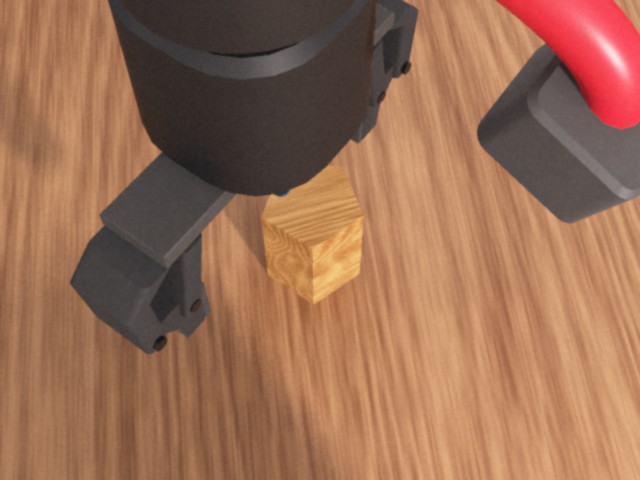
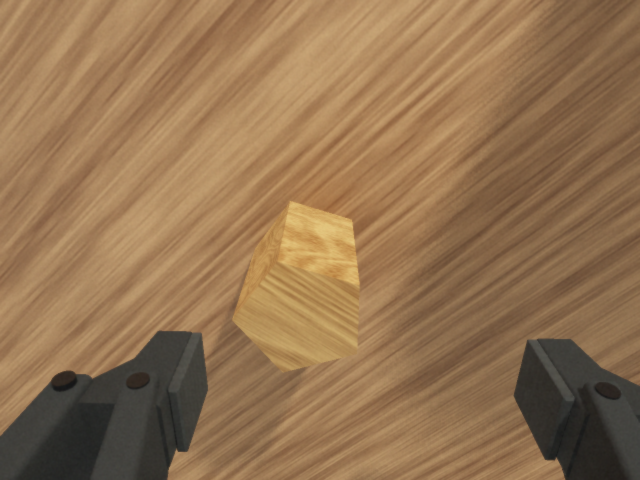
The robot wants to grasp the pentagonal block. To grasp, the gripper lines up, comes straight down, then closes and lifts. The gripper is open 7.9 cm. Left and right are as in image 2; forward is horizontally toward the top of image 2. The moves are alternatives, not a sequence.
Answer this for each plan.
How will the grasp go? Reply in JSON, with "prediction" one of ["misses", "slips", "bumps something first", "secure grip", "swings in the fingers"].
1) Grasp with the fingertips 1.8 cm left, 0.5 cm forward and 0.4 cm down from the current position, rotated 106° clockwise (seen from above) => {"prediction": "misses"}
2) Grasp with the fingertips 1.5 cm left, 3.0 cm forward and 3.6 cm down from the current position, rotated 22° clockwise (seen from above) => {"prediction": "slips"}
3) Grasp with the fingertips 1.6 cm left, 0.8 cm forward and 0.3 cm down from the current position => {"prediction": "misses"}
